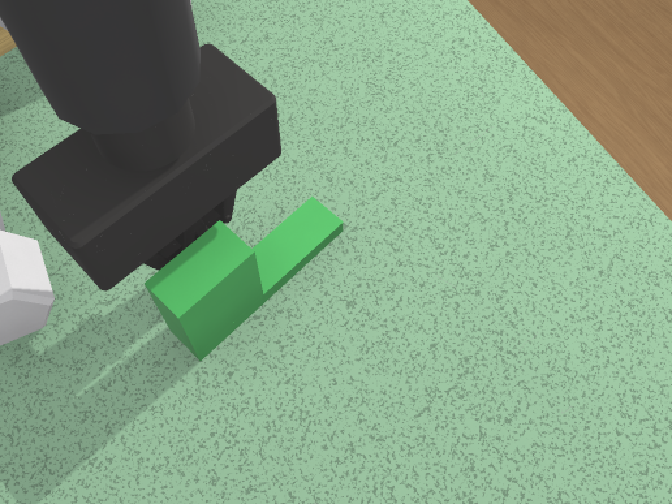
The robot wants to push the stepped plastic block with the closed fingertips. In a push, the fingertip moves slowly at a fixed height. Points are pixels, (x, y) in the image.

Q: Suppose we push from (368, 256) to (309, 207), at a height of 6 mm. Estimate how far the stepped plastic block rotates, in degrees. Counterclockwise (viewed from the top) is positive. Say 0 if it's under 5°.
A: 23
